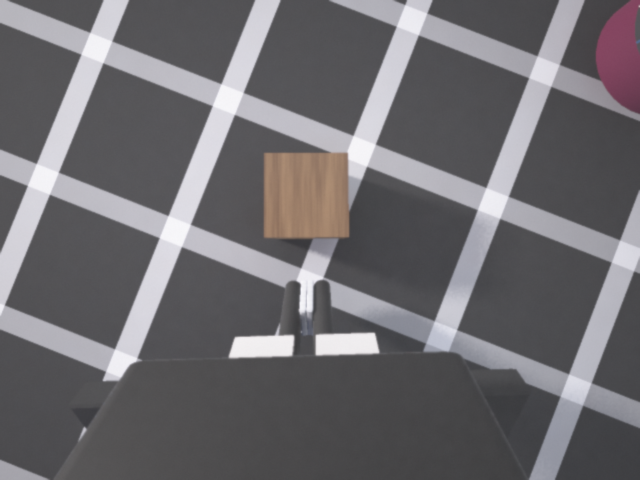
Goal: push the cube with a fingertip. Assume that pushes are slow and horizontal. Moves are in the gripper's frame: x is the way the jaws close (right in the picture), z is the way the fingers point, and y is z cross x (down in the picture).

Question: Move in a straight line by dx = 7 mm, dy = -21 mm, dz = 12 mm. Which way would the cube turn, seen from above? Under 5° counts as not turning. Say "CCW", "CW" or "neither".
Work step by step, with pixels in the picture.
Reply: The push goes from (308, 291) to (324, 224).
In the picture, it goes mostly up.
The center of mass is at (308, 201).
The push's line passes right of the center of mass.
Pushing up, right of the center of mass, turns it counterclockwise.
Answer: CCW

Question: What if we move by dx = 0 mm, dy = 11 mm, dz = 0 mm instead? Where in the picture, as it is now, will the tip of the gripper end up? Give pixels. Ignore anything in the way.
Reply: (309, 314)
